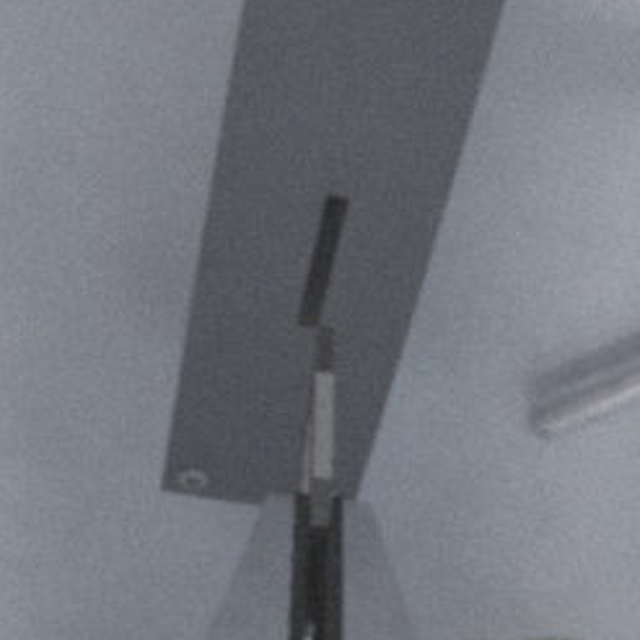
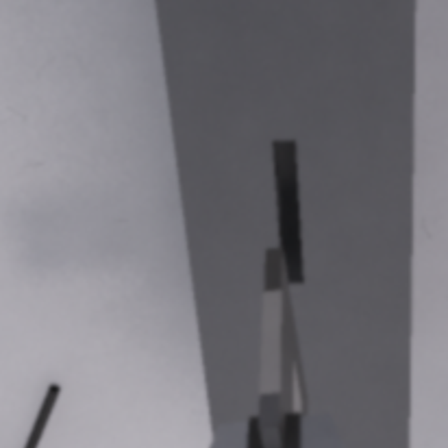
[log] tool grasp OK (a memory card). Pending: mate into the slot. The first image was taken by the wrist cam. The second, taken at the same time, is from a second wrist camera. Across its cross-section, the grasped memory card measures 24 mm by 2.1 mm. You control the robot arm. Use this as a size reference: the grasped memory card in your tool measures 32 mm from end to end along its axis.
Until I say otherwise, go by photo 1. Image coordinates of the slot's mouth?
[321, 264]
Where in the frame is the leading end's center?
[316, 393]
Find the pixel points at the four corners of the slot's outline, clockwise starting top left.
[326, 194], [349, 198], [317, 328], [295, 325]
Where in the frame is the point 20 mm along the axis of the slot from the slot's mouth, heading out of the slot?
[319, 348]
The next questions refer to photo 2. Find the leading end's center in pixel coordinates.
[287, 324]
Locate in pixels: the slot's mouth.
[288, 215]
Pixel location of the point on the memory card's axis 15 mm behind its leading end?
[286, 401]
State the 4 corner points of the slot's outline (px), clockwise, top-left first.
[271, 140], [296, 139], [304, 283], [282, 284]
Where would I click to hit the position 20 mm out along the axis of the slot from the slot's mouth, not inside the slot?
[288, 292]
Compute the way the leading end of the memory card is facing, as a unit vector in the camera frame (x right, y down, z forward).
[0.03, -0.58, 0.81]
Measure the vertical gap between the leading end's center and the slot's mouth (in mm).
28.2 mm
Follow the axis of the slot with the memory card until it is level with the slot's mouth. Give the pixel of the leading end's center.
[288, 210]
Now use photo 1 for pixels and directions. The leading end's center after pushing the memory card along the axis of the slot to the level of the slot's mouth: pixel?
[320, 269]
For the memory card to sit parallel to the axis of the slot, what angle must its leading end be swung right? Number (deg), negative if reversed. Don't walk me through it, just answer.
0
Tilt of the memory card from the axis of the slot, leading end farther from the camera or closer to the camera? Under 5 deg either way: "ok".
ok
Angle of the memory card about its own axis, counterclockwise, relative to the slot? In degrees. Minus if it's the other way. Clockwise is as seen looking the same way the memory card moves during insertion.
5
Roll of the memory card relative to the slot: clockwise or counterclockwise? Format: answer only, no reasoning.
Counterclockwise
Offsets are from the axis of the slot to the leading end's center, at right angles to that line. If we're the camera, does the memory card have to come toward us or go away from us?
toward us
